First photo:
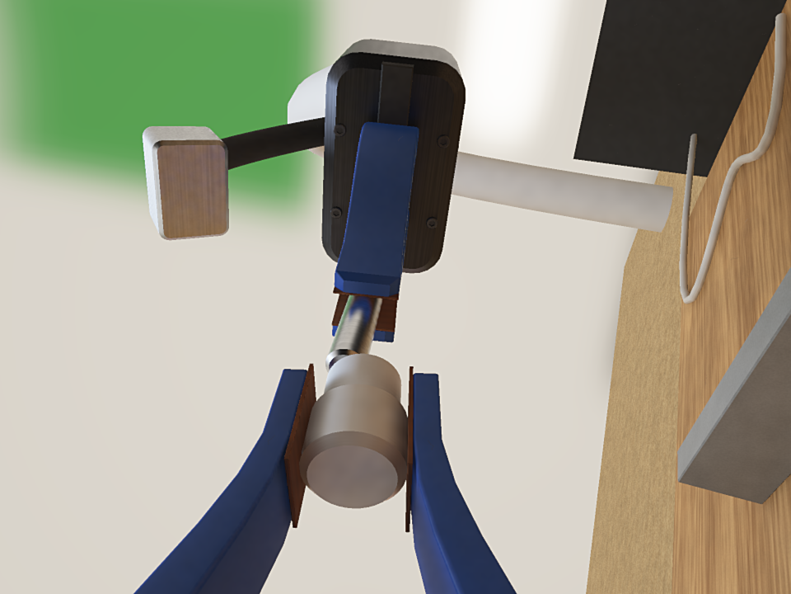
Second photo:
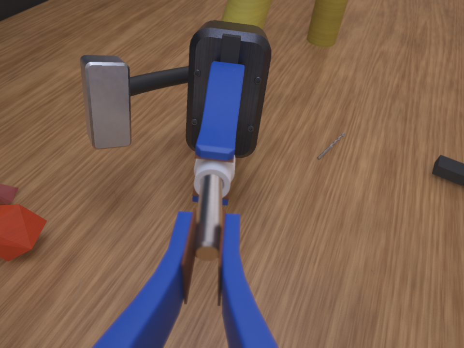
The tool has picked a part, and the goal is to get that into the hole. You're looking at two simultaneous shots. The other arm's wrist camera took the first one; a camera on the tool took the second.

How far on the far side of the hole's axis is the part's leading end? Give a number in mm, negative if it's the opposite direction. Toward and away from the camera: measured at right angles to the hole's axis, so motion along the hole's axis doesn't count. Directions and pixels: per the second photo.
-4.4

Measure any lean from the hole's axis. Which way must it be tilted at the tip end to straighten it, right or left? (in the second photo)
right

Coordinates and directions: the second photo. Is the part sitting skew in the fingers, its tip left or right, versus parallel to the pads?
Left

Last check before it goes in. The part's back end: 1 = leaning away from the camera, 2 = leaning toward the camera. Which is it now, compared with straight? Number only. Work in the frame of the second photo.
1

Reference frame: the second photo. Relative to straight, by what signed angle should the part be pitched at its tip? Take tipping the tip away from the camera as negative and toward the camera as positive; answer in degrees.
-3.3°
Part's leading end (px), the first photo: (344, 368)
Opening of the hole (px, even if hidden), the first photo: (364, 383)
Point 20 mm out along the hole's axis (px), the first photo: (371, 328)
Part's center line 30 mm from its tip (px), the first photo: (365, 301)
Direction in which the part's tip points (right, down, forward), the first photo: [-0.09, 0.47, -0.88]
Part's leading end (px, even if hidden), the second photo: (211, 181)
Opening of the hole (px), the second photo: (212, 185)
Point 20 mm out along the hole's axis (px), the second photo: (207, 215)
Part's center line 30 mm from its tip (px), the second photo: (208, 237)
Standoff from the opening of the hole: 4.5 mm
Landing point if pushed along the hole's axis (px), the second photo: (212, 175)
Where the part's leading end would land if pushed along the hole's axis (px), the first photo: (342, 382)

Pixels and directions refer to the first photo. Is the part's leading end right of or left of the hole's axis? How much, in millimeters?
Left, 4.4 mm

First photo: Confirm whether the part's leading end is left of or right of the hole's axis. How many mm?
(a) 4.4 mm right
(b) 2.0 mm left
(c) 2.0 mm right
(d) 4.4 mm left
d
